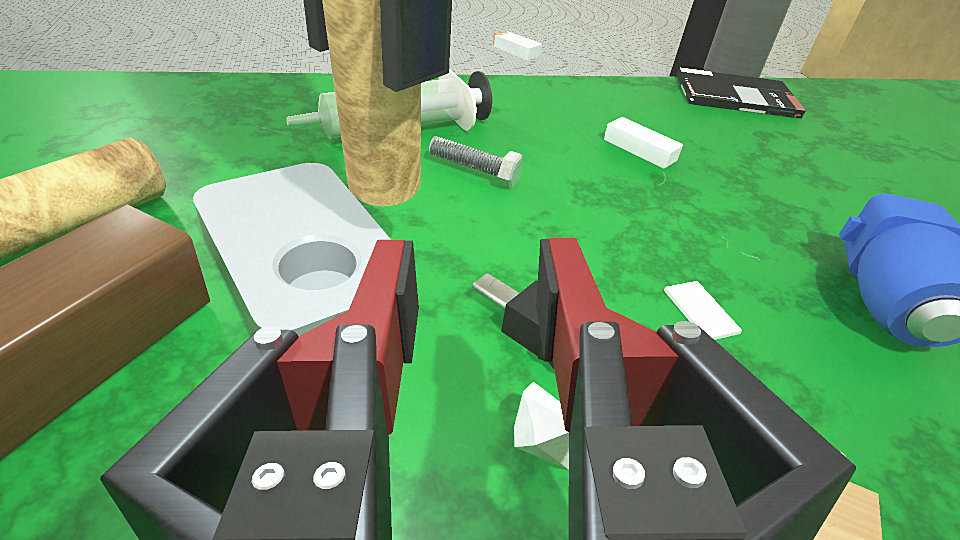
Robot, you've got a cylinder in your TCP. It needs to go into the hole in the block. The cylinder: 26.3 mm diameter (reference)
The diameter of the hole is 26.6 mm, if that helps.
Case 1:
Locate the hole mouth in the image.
x=317, y=260

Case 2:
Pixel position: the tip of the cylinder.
x=384, y=183

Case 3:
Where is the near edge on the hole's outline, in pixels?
x=317, y=286

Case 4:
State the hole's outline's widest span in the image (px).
79

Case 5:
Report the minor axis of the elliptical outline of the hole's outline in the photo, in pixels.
48

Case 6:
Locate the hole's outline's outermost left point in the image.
x=277, y=262

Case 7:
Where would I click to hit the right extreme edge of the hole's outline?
x=356, y=258

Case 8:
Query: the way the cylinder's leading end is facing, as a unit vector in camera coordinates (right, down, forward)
[-0.08, 0.61, 0.79]

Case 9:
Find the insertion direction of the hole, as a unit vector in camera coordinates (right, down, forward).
[-0.10, 0.75, 0.65]

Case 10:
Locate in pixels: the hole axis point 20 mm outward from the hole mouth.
x=311, y=214

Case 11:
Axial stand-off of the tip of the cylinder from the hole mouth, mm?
18 mm

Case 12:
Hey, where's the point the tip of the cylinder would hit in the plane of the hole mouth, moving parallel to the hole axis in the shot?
x=385, y=222

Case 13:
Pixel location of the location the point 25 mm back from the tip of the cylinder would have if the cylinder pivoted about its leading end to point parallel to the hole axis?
x=383, y=120

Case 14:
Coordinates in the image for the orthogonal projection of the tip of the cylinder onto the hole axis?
x=312, y=219

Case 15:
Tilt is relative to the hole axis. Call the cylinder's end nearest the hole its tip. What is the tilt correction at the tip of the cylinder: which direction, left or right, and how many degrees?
Left, 3°

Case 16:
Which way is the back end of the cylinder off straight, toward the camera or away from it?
Toward the camera, by 11°.

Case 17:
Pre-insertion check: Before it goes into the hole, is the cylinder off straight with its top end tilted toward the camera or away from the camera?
Its top end is tilted 11° toward the camera.

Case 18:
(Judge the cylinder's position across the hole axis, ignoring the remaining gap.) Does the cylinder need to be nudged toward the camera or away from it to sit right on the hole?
Toward it

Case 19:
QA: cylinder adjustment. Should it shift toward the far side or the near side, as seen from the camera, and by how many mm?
Near side, 21 mm
